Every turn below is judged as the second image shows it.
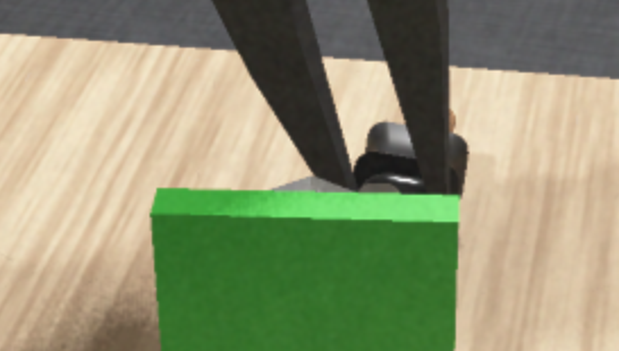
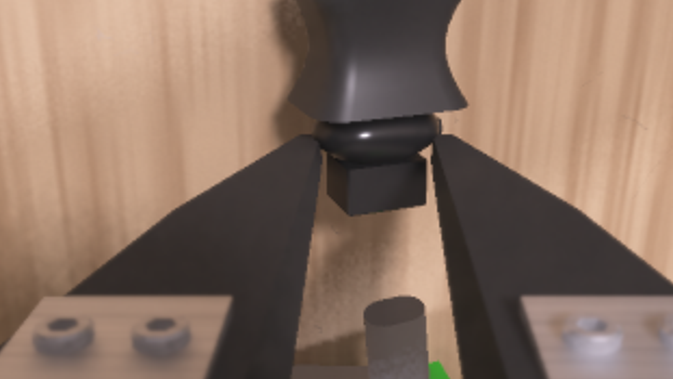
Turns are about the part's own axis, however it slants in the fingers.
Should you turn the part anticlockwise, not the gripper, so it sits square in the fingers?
No
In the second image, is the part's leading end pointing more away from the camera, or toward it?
Away
